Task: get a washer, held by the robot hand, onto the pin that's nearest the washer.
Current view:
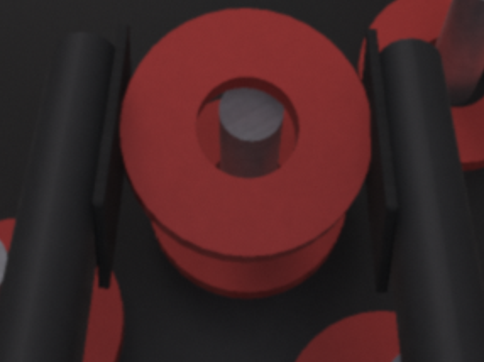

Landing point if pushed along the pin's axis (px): (244, 145)
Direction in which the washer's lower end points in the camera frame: [-0.10, 0.45, 0.89]
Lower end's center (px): (244, 136)
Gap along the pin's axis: 3 mm

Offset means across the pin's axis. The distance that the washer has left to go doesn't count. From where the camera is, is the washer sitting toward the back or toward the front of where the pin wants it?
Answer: front

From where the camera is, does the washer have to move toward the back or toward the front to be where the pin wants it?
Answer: back
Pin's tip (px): (251, 109)

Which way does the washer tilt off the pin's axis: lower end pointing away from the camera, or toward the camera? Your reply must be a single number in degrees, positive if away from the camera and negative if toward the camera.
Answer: 4

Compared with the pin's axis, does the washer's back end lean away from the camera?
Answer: No

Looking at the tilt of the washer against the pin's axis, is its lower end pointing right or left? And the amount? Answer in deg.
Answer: Left, 4 deg

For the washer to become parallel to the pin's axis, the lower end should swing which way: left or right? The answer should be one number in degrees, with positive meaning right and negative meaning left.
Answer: 4
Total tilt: 5 deg
